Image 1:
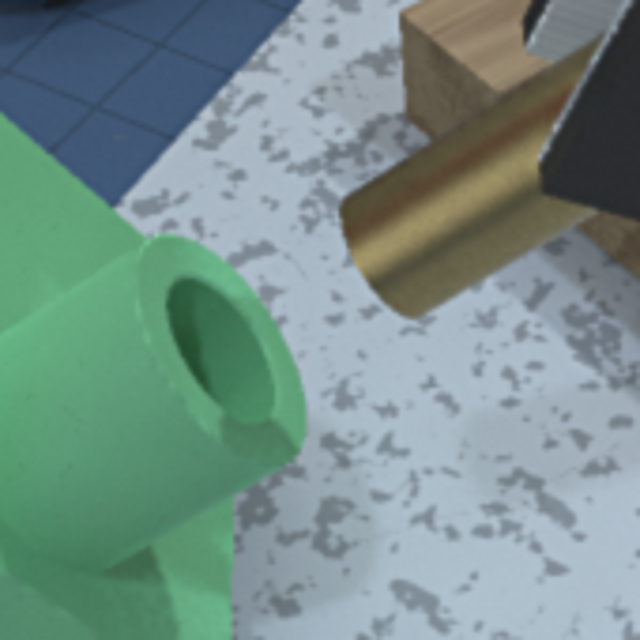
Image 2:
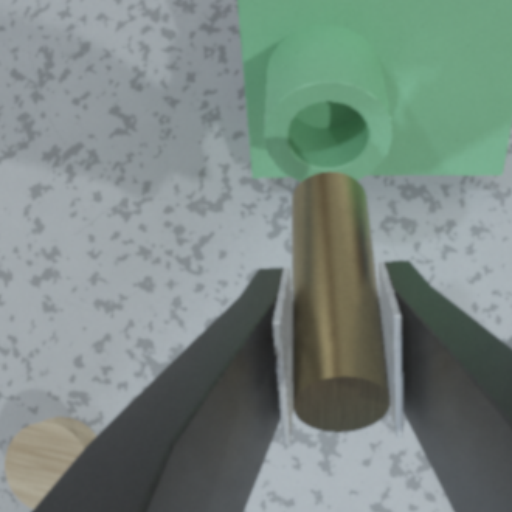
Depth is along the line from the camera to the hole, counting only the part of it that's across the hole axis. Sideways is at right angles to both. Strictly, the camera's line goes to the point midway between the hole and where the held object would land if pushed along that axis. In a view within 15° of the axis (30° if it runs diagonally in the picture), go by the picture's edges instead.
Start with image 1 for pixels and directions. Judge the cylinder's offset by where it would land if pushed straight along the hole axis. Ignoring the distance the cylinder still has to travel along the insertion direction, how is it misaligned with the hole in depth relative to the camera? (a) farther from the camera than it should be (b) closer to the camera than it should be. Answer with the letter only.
b
